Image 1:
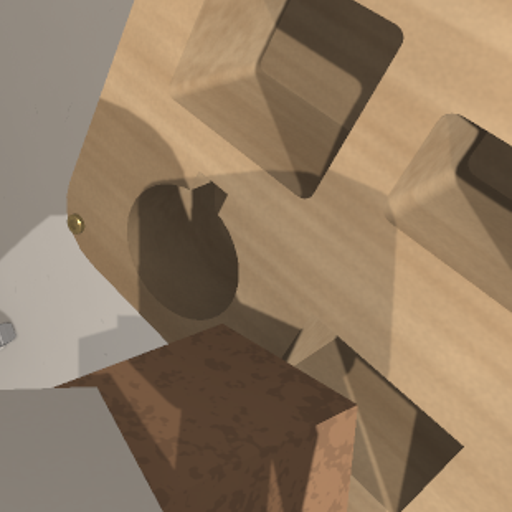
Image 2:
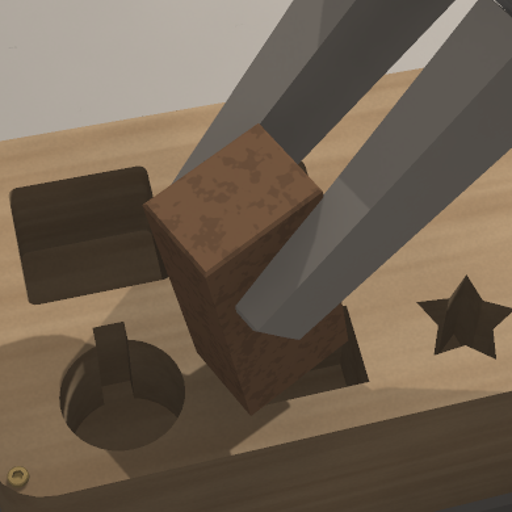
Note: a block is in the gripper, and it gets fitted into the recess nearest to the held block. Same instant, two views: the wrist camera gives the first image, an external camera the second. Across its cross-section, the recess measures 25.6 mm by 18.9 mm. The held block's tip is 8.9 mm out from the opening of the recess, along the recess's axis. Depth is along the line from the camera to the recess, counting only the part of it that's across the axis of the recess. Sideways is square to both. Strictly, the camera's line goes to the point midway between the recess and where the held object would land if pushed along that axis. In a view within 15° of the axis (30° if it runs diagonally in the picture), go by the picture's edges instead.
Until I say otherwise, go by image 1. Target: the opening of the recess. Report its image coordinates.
[352, 413]

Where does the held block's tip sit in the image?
[283, 412]

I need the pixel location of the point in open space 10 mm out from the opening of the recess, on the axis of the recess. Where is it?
[316, 442]

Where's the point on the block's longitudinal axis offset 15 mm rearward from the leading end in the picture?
[209, 446]

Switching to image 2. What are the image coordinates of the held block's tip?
[273, 347]

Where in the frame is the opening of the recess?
[299, 355]

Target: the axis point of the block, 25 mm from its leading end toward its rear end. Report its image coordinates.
[259, 295]

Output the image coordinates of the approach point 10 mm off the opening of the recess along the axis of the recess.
[300, 332]

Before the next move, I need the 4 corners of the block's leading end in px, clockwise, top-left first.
[201, 353], [293, 284], [344, 341], [251, 413]

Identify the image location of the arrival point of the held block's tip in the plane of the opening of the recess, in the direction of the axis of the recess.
[272, 368]

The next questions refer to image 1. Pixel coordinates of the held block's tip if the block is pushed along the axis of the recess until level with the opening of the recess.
[315, 388]

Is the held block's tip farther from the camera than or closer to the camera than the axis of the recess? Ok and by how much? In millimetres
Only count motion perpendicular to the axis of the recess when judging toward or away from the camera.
2.6 mm farther

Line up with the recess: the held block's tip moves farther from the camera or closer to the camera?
Closer

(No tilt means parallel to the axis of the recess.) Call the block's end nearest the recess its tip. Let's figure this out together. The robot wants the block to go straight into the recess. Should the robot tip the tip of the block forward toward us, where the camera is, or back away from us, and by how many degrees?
Back away from us, 5 degrees.

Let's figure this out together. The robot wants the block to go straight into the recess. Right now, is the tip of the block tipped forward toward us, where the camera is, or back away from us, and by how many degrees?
Forward toward us, 5 degrees.

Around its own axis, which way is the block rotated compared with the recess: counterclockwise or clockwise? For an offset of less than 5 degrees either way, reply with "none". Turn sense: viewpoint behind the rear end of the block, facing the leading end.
Counterclockwise

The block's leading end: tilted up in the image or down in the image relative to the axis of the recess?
Down

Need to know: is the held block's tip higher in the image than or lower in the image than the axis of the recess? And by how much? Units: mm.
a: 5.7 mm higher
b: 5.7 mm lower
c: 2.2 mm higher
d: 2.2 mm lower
a

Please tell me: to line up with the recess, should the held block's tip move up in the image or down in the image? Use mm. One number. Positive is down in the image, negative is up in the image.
5.7

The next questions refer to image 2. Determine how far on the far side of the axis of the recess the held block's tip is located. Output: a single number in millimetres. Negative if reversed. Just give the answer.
-3.1

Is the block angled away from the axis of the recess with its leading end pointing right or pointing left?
Right

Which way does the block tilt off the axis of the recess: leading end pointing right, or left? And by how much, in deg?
7 degrees right
